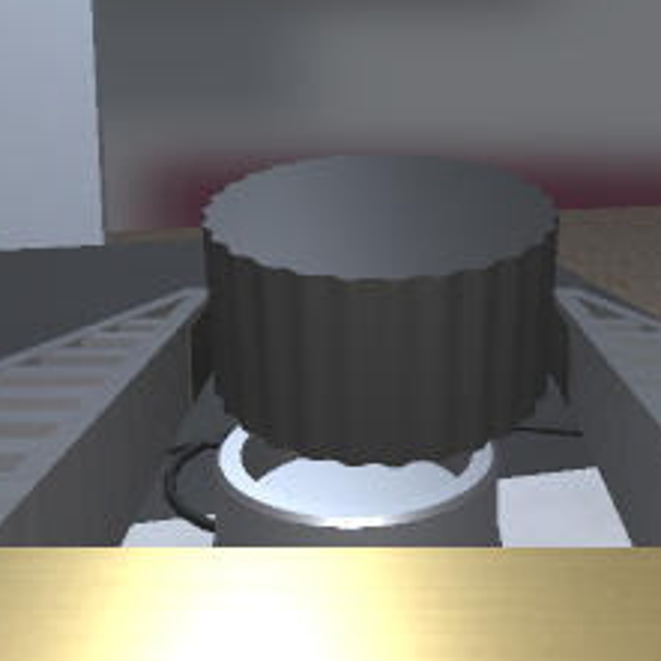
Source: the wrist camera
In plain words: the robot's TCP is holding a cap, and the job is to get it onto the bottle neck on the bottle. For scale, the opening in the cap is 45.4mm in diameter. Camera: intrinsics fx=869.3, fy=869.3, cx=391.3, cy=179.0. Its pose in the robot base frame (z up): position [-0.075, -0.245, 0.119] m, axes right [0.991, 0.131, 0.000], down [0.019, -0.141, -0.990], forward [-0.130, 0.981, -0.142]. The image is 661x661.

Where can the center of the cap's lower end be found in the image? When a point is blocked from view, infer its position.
(382, 363)
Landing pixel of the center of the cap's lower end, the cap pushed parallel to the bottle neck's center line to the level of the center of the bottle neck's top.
(382, 465)
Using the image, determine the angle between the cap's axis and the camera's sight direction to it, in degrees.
59 degrees
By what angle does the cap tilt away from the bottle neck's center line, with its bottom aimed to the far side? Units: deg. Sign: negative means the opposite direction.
10
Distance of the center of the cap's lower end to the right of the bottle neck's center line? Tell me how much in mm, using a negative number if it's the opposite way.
4
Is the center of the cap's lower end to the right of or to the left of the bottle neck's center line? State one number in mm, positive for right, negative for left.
4
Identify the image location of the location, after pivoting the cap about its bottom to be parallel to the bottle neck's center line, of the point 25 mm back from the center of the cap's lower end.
(381, 198)
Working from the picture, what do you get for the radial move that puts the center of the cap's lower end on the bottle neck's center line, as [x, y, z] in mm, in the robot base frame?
[-4.9, 5.9, 0.0]
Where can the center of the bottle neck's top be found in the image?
(357, 446)
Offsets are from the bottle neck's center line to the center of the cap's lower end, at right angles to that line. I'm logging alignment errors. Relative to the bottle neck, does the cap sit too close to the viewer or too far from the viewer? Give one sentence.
It sits too close to the viewer.
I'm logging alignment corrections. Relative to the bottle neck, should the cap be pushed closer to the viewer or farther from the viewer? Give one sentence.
It should be pushed farther from the viewer.
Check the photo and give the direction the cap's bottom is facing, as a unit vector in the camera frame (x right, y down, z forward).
[0.00, 0.95, 0.32]
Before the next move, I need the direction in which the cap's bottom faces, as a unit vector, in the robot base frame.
[-0.02, 0.18, -0.98]
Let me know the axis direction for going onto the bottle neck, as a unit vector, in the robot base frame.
[0.00, 0.00, -1.00]
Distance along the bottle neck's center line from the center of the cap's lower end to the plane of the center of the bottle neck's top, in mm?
16 mm
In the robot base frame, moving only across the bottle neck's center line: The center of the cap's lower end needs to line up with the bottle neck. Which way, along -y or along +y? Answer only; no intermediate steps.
+y
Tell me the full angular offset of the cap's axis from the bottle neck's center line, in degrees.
11 degrees
